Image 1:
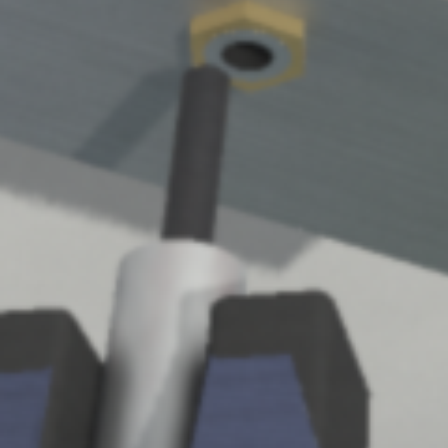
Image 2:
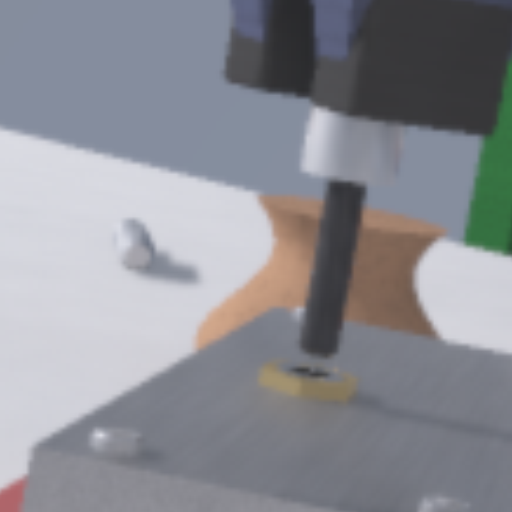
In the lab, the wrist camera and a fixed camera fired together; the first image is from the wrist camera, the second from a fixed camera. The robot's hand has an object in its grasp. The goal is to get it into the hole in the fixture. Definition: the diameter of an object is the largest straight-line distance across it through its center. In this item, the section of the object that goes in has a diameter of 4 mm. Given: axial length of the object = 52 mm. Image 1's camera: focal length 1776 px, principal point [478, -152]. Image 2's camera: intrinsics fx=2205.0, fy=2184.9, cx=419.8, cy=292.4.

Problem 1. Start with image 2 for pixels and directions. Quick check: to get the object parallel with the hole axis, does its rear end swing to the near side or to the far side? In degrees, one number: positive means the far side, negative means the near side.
0

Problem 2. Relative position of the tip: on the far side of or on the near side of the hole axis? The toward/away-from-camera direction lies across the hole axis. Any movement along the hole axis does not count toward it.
Near side

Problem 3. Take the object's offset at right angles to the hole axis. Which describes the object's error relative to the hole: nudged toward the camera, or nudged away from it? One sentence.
It's nudged toward the camera.

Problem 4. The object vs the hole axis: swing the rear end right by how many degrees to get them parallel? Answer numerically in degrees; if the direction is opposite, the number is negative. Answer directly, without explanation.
0
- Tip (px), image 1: [207, 74]
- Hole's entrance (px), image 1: [247, 55]
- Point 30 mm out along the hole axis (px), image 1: [213, 401]
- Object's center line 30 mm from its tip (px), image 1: [164, 428]
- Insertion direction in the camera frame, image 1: [-0.01, -0.74, 0.67]
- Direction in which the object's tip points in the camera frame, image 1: [0.00, -0.73, 0.68]
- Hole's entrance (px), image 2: [310, 372]
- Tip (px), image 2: [317, 354]
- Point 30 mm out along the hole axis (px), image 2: [364, 80]
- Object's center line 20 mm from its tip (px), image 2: [351, 157]
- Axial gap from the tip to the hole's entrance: 2.5 mm
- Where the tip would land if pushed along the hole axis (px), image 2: [312, 378]
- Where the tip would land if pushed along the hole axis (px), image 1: [210, 48]

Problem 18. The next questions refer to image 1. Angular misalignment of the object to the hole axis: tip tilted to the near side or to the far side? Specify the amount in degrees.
0 deg
